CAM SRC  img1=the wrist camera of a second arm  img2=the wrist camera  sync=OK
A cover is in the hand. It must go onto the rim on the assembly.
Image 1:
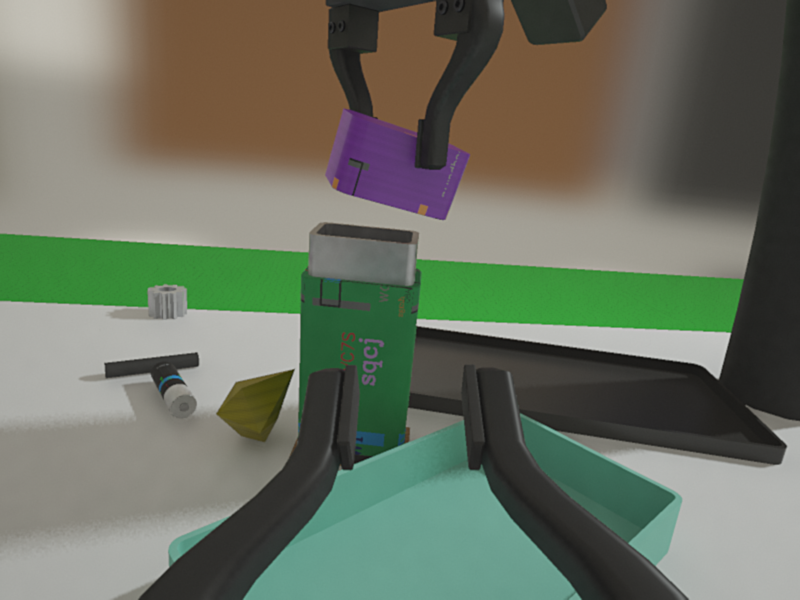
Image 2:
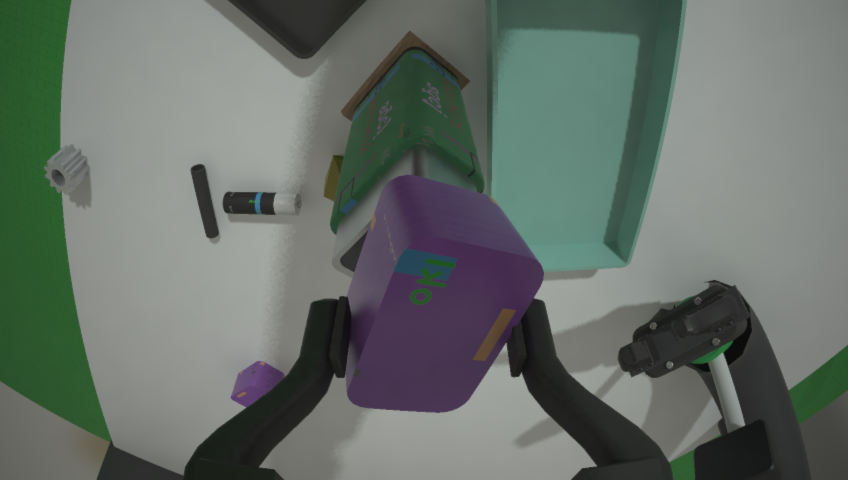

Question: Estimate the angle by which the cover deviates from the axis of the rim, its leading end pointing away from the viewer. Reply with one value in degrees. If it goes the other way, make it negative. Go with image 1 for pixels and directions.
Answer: +2
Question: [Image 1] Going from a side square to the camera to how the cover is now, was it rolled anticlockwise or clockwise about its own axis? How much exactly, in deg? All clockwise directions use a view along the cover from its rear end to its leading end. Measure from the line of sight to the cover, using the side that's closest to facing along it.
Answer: Anticlockwise, 17 degrees
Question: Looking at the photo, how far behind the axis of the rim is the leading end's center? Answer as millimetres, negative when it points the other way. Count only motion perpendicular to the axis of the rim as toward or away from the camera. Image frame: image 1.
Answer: +1
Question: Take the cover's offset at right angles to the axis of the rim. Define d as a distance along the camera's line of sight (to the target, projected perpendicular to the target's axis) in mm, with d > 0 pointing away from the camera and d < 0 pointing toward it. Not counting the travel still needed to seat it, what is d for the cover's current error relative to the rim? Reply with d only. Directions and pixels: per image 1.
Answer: 1
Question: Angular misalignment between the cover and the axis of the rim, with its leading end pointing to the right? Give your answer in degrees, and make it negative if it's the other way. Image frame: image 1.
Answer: -14
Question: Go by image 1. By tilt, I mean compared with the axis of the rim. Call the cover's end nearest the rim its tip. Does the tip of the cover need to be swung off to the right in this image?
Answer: Yes.
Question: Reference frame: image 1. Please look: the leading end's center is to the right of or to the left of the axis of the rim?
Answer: Right
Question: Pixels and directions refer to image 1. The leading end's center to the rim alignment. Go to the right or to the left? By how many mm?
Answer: Left, 7 mm
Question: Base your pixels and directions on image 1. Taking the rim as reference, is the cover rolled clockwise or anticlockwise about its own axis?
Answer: Anticlockwise
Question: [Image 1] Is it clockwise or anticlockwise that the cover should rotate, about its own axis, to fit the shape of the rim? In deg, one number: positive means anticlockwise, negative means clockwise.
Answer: -19
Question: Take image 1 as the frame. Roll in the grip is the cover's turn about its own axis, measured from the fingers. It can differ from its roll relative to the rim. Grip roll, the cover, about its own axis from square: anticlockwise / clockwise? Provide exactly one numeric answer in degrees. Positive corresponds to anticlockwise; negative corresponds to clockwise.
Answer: -21
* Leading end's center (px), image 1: (385, 197)
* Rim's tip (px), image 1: (366, 232)
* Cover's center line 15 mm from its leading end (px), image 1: (395, 164)
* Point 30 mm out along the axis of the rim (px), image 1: (370, 164)
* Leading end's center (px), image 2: (416, 267)
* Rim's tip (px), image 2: (404, 244)
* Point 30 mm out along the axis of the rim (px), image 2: (404, 320)
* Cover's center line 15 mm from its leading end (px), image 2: (427, 302)
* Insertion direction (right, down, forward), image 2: [-0.02, -0.68, 0.73]
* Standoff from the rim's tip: 17 mm
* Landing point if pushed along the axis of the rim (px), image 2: (415, 228)
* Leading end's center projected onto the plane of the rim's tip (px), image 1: (382, 233)
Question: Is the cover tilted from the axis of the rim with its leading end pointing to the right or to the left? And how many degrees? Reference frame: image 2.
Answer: Left, 9 degrees
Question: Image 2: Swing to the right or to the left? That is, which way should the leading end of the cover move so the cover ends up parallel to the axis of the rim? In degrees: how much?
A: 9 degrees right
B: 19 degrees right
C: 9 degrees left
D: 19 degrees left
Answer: A
